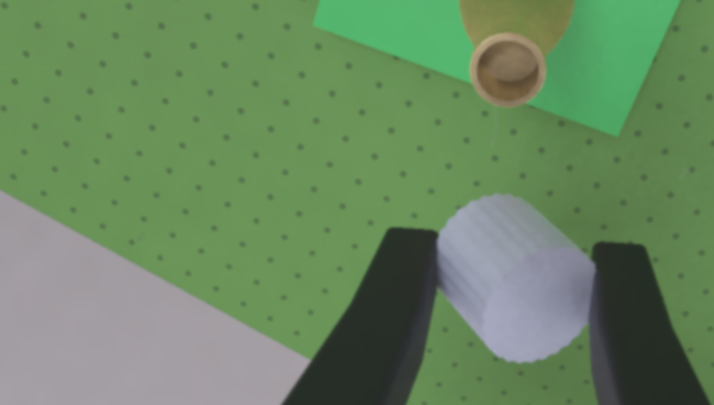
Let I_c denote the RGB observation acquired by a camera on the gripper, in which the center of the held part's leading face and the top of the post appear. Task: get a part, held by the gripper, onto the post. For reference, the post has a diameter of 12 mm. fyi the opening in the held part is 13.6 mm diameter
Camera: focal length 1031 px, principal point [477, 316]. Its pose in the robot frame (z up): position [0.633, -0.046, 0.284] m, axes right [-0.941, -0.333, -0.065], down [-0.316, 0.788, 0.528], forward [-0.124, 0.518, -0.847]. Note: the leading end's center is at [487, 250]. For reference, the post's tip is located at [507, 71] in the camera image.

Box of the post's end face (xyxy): [469, 33, 545, 107]
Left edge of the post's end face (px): [469, 66]
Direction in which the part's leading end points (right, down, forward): [-0.45, -0.51, 0.73]
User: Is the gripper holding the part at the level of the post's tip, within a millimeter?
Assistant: No
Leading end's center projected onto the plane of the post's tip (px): [492, 208]
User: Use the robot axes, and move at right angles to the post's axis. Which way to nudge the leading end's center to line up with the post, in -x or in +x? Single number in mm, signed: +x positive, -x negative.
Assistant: 5.9
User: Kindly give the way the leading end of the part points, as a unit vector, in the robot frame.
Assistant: [0.49, 0.12, -0.86]
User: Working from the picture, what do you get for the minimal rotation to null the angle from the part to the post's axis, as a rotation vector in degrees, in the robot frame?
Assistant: [-7, 30, 0]
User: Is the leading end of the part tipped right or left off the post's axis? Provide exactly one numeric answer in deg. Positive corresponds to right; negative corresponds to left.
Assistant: -31
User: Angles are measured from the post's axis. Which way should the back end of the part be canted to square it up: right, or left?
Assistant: It should be canted left.
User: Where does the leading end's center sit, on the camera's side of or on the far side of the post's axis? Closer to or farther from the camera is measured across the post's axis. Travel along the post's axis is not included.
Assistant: Far side
